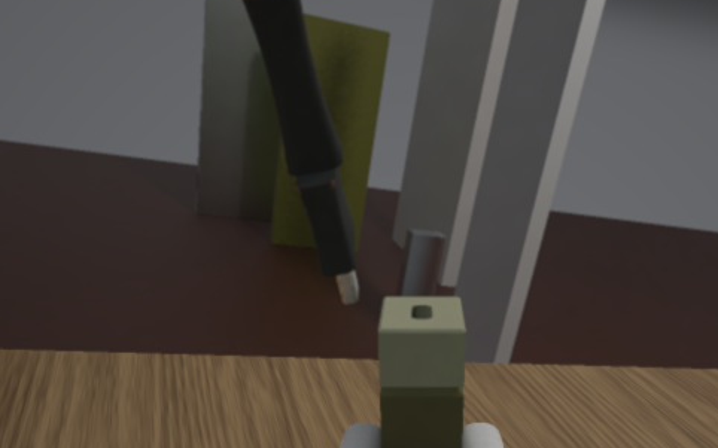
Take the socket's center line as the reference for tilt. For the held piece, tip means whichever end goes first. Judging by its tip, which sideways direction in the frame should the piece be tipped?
Left
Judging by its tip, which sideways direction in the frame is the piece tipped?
Right
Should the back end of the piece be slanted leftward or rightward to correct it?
It should be slanted rightward.
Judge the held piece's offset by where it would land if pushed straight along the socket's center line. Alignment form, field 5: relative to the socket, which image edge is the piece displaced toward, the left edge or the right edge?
Left edge
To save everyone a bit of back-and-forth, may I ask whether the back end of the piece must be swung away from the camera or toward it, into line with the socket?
Away
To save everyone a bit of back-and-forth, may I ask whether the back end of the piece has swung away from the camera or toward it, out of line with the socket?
Toward
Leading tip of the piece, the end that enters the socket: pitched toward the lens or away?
Away
